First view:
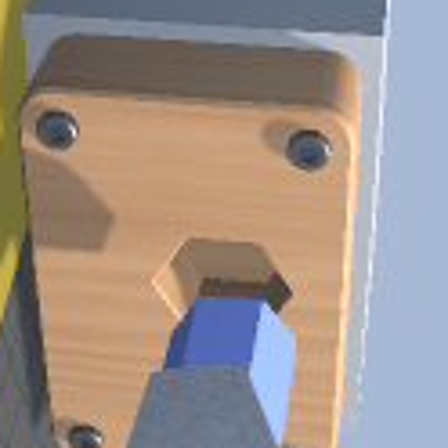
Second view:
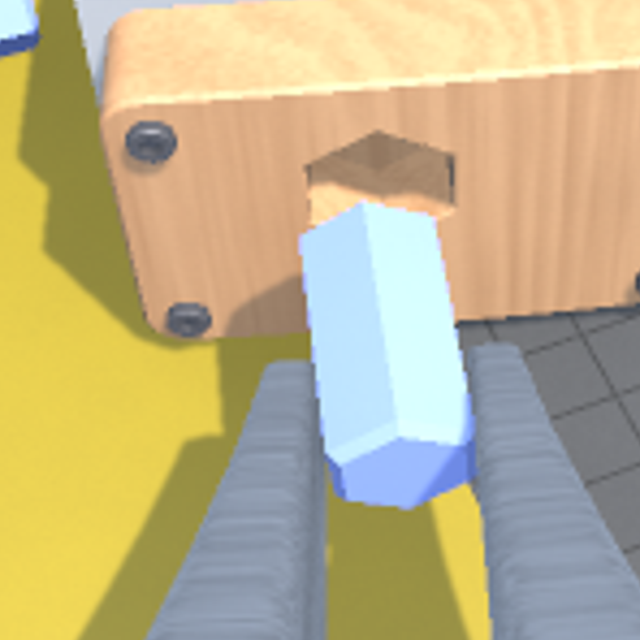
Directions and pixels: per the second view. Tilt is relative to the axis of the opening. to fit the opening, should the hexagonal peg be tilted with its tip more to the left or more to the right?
right
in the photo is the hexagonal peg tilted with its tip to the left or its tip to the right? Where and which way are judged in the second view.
left
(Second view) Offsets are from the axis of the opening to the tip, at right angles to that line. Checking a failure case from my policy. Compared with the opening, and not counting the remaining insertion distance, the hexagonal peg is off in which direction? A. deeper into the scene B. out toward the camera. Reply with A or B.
B
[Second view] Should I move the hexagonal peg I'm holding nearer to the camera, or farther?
I should move it farther.
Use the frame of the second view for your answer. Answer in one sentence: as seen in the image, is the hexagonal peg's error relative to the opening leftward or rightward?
Its error is leftward.
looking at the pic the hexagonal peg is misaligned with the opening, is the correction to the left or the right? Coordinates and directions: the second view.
to the right
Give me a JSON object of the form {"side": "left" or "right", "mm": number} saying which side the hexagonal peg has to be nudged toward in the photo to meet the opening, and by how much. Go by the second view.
{"side": "right", "mm": 1.7}
